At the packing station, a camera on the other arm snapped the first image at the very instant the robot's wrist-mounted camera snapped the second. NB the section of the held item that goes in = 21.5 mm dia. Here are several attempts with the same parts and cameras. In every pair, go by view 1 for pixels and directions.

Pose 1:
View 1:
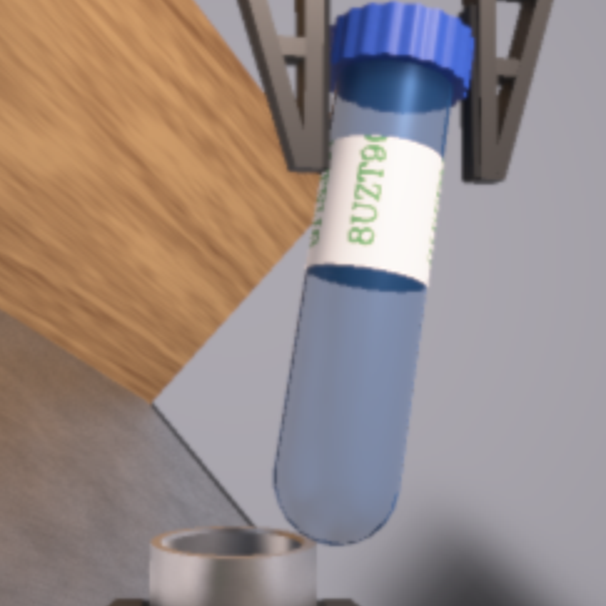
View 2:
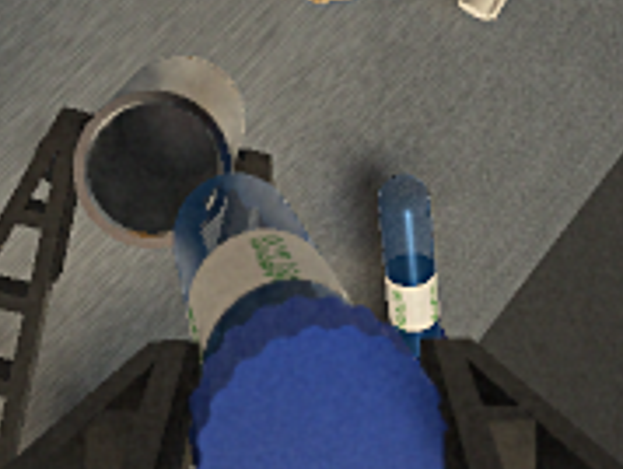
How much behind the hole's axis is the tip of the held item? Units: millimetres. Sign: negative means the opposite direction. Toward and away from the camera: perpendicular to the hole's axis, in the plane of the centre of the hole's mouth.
-5.0
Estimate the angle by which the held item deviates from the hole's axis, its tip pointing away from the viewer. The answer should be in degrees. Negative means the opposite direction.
-3
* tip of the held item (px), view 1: (326, 543)

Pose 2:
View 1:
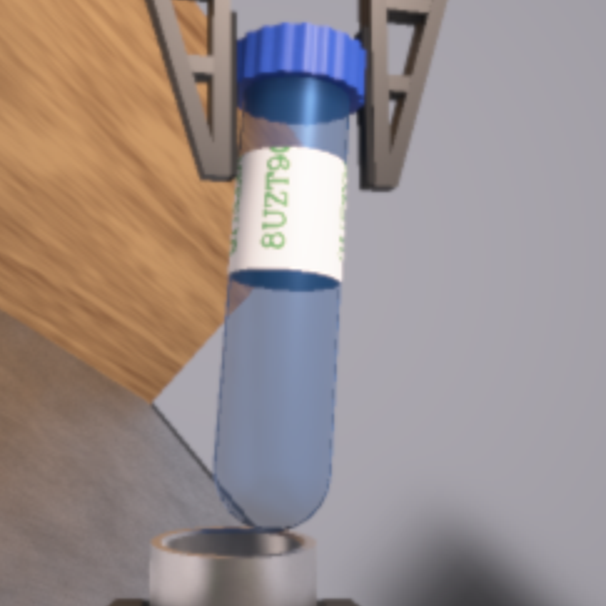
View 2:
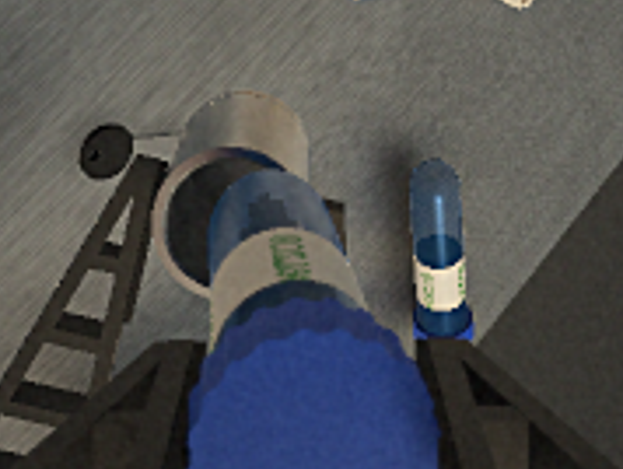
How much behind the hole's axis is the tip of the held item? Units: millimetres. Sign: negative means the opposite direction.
3.5
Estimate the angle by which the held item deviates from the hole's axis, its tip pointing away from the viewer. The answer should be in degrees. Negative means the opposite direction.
-5
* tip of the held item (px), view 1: (268, 530)

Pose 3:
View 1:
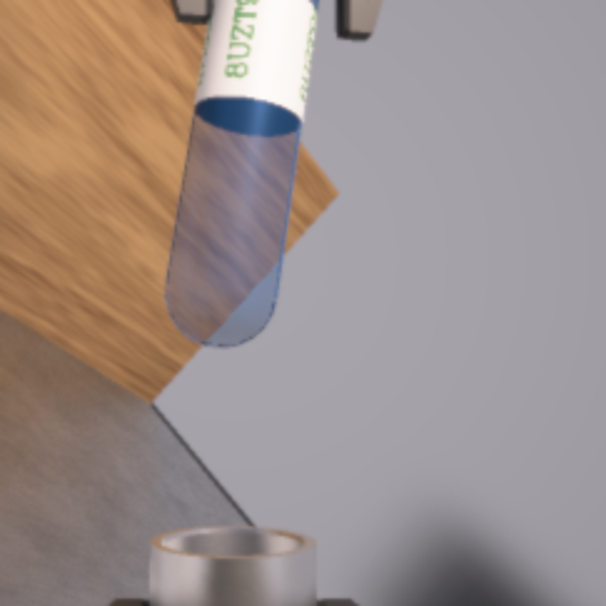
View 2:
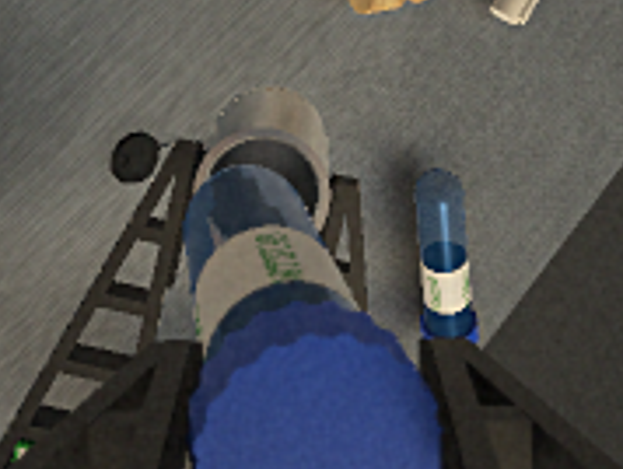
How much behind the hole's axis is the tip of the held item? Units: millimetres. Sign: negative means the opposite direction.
6.1
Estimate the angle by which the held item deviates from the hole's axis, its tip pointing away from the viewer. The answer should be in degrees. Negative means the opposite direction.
-2
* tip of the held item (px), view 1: (213, 346)

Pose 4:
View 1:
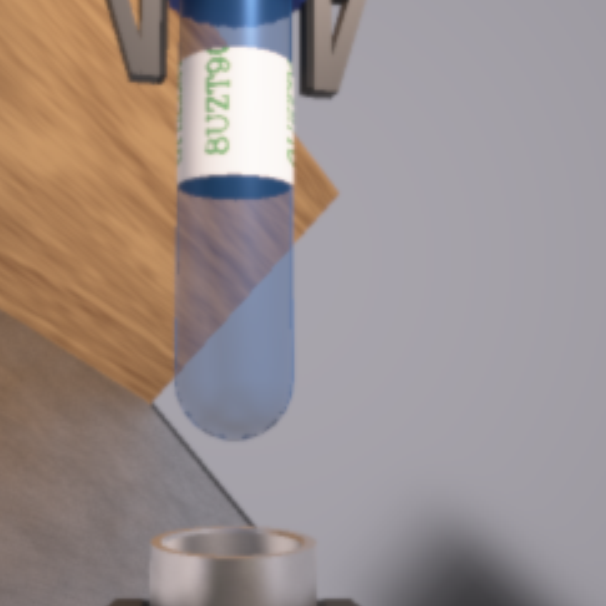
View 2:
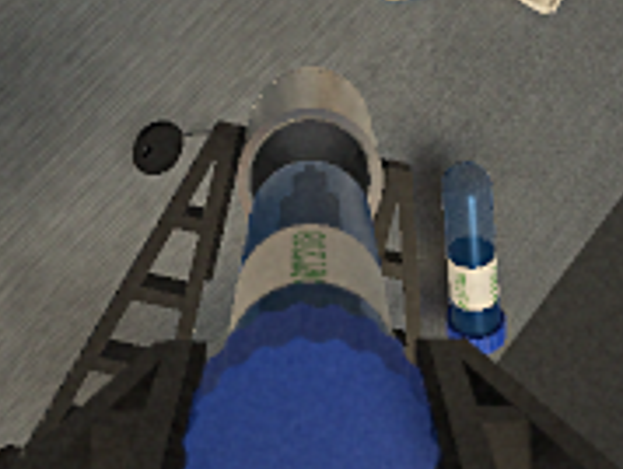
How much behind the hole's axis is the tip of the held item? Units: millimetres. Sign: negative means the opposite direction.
0.0
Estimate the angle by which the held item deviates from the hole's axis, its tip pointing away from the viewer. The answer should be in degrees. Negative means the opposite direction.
0
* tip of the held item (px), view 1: (234, 439)
